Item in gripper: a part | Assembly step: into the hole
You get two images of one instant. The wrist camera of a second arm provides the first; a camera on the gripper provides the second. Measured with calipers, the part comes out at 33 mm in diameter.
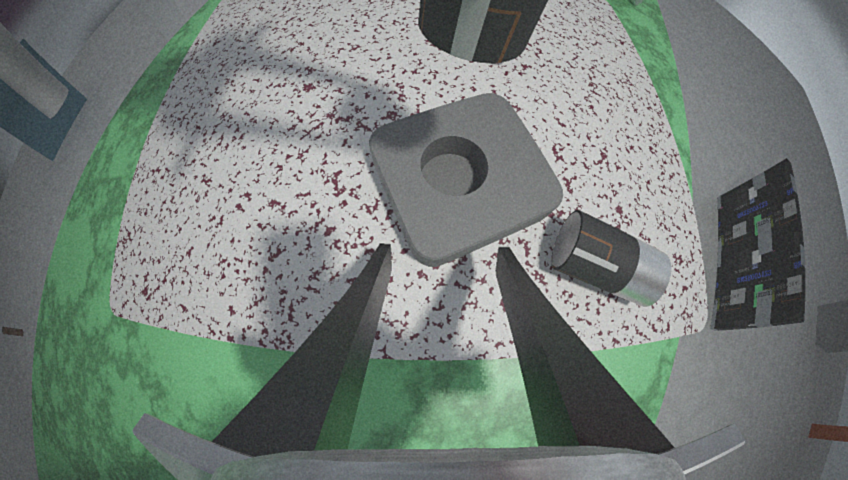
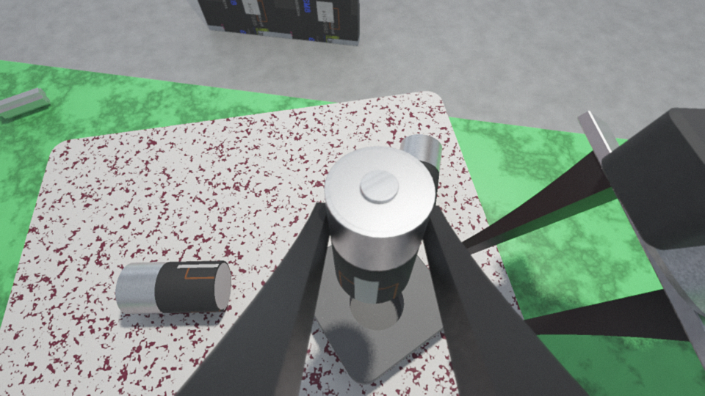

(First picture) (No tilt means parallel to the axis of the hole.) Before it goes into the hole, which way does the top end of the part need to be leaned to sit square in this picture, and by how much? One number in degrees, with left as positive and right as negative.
4°

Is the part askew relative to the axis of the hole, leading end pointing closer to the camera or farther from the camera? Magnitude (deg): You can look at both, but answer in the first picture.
0°

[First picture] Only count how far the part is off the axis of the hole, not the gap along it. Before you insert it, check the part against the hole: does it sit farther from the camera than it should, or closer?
Farther

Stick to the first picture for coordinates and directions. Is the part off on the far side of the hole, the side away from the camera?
Yes

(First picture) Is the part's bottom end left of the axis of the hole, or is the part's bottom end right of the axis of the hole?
Left
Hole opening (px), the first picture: (454, 164)
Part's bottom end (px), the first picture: (473, 27)
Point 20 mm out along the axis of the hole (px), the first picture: (459, 143)
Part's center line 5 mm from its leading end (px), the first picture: (477, 14)
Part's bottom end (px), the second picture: (372, 266)
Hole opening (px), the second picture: (376, 301)
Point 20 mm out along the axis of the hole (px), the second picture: (377, 293)
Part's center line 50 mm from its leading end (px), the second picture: (377, 206)
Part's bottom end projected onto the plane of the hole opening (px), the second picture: (369, 307)
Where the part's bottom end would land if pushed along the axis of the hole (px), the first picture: (449, 155)
